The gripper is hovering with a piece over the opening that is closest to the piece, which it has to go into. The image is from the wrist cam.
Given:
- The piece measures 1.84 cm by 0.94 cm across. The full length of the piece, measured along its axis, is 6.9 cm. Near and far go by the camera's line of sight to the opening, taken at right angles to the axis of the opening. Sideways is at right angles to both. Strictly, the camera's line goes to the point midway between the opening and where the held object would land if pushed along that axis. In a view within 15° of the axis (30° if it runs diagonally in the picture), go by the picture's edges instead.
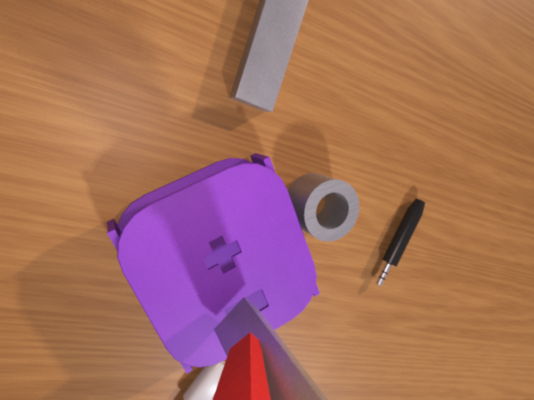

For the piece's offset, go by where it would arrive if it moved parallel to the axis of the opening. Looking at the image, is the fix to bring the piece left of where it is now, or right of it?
The fix is to bring it right.

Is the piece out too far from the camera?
No

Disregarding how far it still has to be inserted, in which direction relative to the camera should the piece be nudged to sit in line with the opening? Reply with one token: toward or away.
away

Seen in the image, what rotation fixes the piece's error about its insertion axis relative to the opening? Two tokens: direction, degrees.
clockwise 21
